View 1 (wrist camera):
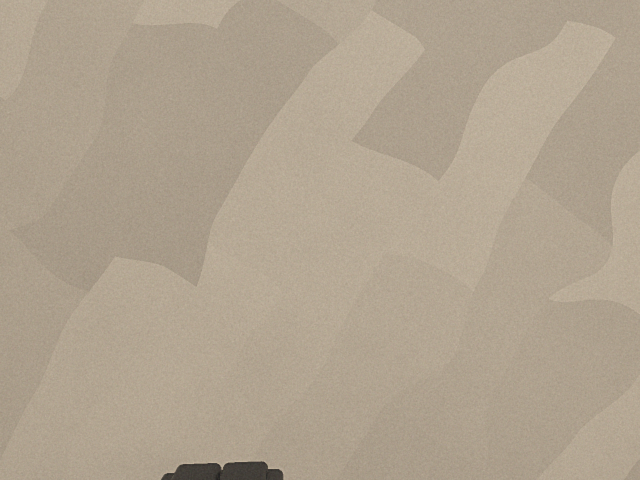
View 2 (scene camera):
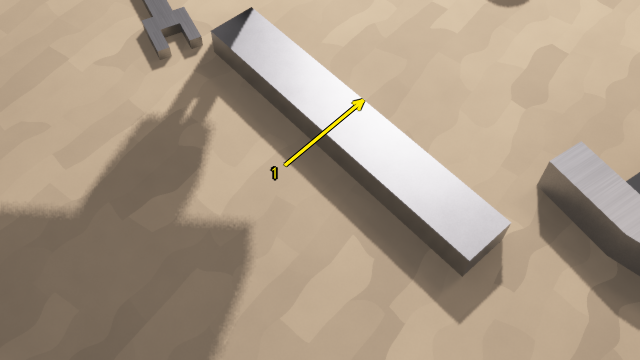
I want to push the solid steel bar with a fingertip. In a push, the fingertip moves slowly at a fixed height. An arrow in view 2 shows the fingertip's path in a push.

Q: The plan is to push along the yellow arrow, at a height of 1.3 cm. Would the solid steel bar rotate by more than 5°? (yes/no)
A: yes
